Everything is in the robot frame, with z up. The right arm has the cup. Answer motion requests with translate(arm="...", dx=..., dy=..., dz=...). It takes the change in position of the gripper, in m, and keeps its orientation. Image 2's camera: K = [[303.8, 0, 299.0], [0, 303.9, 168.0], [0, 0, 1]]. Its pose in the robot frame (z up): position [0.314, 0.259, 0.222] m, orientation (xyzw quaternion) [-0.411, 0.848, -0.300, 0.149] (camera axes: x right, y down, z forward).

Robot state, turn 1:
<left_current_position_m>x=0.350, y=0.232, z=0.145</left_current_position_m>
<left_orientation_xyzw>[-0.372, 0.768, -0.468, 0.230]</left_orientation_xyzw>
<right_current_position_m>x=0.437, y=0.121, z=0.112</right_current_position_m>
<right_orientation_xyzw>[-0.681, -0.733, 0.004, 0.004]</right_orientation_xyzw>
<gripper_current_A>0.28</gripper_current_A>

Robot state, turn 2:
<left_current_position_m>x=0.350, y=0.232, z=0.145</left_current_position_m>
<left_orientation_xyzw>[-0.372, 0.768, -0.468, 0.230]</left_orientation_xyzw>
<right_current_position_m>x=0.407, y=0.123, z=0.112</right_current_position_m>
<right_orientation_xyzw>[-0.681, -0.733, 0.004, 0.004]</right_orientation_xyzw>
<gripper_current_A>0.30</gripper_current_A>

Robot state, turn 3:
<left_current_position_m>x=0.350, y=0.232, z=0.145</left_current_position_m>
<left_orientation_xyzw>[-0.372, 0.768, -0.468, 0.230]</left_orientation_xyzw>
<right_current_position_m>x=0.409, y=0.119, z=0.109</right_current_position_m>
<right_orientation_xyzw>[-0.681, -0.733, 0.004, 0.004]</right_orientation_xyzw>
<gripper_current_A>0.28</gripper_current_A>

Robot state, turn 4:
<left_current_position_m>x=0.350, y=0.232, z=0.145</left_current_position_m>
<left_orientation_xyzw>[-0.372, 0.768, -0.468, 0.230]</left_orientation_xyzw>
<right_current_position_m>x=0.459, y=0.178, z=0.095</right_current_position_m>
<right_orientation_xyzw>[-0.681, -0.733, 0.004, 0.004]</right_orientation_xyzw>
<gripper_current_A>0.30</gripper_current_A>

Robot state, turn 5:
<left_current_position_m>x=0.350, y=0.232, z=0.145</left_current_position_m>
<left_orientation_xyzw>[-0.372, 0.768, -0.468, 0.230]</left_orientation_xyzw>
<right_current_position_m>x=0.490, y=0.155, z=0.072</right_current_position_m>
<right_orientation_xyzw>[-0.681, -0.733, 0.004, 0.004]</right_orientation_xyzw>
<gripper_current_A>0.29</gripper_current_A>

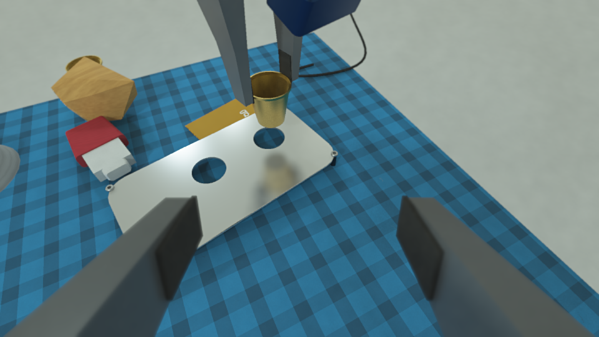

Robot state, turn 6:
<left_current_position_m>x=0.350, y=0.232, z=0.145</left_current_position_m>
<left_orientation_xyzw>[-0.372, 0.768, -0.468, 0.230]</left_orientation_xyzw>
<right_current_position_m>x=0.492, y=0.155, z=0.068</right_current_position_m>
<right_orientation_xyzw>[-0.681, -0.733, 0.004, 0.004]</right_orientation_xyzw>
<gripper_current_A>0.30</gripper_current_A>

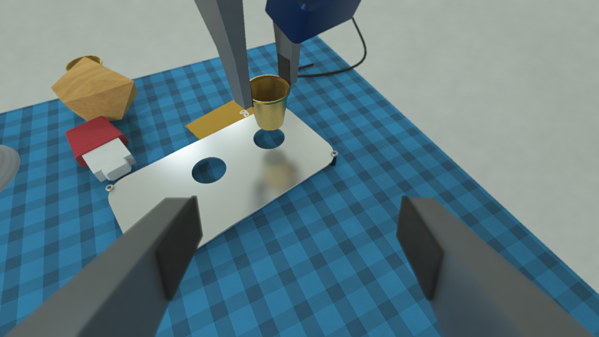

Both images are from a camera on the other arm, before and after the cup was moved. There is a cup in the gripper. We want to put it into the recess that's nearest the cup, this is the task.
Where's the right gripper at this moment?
x=0.492, y=0.155, z=0.068

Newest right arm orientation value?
[-0.681, -0.733, 0.004, 0.004]

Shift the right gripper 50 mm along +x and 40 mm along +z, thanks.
translate(arm="right", dx=0.050, dy=0.000, dz=0.040)
